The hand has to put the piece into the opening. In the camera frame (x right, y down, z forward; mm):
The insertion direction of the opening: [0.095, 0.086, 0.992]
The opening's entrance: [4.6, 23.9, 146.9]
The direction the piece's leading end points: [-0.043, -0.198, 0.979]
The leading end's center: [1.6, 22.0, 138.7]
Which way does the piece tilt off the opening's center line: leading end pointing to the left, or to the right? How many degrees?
Left, 8 deg
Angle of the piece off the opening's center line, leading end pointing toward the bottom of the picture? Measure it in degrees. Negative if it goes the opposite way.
-16
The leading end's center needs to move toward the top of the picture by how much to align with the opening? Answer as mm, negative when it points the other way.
-1.2
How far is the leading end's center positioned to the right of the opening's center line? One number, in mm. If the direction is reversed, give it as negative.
-2.2
